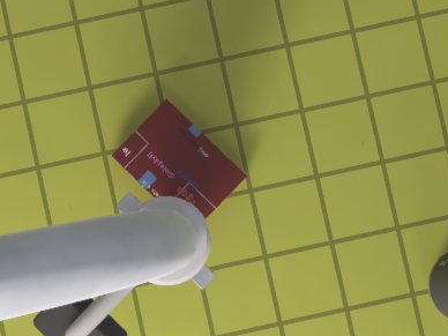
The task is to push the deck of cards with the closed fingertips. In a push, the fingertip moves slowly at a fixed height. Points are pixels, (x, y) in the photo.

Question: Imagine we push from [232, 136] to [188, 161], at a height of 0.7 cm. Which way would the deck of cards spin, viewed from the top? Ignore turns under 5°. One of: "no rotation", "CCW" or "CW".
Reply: no rotation
